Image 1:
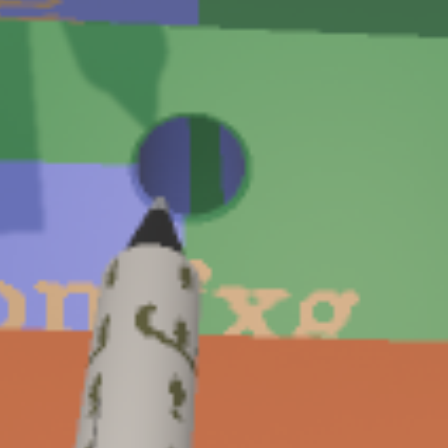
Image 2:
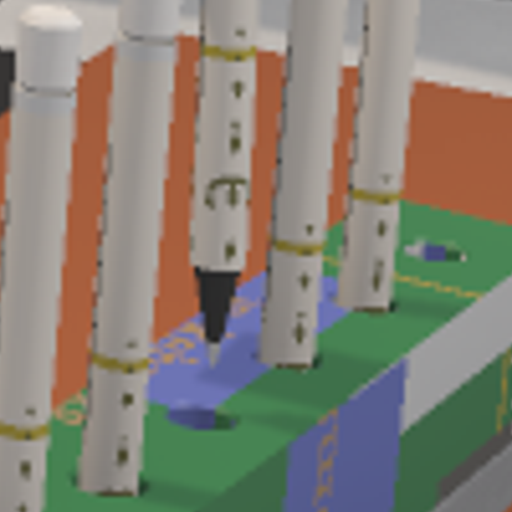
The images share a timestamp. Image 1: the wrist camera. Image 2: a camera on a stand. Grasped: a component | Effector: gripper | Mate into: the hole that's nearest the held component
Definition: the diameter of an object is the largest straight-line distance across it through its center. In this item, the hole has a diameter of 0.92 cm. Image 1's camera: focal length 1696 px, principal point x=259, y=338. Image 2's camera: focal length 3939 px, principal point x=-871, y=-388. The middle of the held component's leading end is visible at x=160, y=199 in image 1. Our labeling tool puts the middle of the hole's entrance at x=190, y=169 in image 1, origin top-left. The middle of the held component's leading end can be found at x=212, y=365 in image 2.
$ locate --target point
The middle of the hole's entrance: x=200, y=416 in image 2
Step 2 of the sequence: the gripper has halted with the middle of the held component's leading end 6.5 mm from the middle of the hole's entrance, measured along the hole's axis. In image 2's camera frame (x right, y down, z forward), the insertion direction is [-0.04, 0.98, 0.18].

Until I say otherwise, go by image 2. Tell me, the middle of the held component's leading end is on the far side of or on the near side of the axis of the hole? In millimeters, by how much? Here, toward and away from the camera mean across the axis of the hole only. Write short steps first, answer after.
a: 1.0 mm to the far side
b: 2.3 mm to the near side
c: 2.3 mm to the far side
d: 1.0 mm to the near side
Image 2: leading end at x=212, y=365, hole at x=200, y=416
Image 1: leading end at x=160, y=199, hole at x=190, y=169
Let g be the gap along the axis, d the offset away from image 2's camera, and s the offset to the right in image 2
s ≈ 0.9 mm
In image 2 it looks 6.9 mm out along the axis: 0.94 g + 0.35 d = 6.9
In image 1 it looks -2.5 mm across the axis (right is positive): -0.95 d - 0.3 s = -2.5
Solving: g = 6.5 mm, d = 2.3 mm
Answer: c

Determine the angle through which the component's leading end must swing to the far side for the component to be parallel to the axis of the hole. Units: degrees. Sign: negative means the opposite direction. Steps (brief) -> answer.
If it were straight, the component would be seen about 70° from end-on
It's seen about 73° from end-on
Its back end leans 73 - 70 = 3° to the far side, so its leading end points to the near side
Answer: 3

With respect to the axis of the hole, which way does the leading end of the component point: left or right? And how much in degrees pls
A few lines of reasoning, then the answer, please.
Leading end at x=212, y=365
30 mm back along its center line: x=223, y=147
If it were straight, that would be at x=231, y=152
The difference has a component of 9.1 px left
At about 7.8 px/mm, that's 9.1 / 7.8 = 1.2 mm
Its back end leans asin(1.2 / 30) = 2° that way, so its leading end points right
Answer: right, 2°

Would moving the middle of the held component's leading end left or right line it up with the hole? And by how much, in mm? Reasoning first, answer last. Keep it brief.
Leading end at x=212, y=365, hole at x=200, y=416
Gap along the axis ≈ 6.5 mm
Pushed straight in, it lands at x=208, y=410
Its miss has a component of 7.0 px right
Scale that way ≈ 7.74 px/mm
Offset = 7.0 / 7.74 = 0.9 mm
Answer: left, 0.9 mm
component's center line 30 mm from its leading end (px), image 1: x=137, y=410
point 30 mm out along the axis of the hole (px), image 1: x=194, y=342
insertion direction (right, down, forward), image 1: [-0.04, -0.49, 0.87]
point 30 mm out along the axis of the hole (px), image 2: x=220, y=203
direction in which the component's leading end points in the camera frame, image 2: [-0.01, 0.99, 0.12]
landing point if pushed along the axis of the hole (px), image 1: x=160, y=168

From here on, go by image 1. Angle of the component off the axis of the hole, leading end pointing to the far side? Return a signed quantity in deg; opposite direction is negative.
-3

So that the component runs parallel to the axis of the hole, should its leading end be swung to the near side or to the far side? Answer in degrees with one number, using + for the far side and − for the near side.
3
